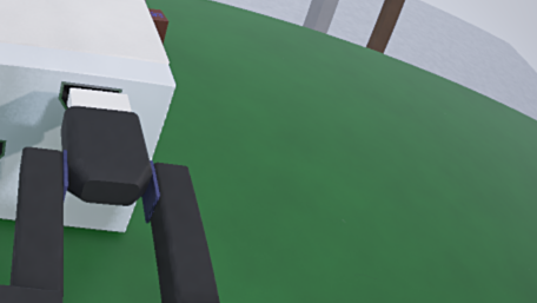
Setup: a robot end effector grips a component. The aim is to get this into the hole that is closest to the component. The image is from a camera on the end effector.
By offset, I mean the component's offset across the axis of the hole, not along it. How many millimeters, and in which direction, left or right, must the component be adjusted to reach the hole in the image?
2 mm, left
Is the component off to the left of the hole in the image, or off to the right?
It's off to the right.
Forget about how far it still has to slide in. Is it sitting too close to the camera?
Yes
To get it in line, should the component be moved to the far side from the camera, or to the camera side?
To the far side from the camera, 3 mm.
